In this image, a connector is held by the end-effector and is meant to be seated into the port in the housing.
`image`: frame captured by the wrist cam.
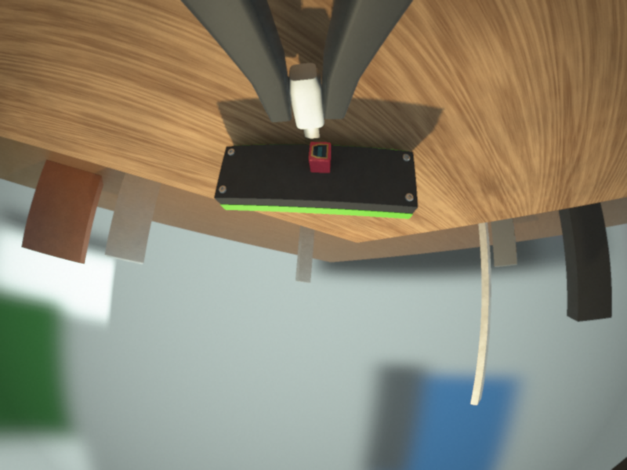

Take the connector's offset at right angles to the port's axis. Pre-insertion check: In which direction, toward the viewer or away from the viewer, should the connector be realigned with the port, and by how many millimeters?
Toward the viewer, 5.3 mm
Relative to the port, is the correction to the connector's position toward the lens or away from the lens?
Toward the lens
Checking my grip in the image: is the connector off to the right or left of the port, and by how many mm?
Left, 3.1 mm
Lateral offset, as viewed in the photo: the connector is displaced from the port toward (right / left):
Left
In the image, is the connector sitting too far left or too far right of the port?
Left
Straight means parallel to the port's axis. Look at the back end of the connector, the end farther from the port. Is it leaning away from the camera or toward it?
Toward it
